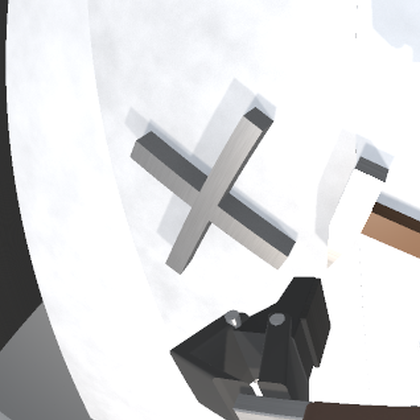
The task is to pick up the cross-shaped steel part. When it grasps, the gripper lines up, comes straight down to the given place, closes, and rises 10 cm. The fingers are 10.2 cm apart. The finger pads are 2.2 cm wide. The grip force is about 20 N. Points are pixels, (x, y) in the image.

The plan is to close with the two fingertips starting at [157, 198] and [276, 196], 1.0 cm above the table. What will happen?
It's held firmly, and lifts cleanly.
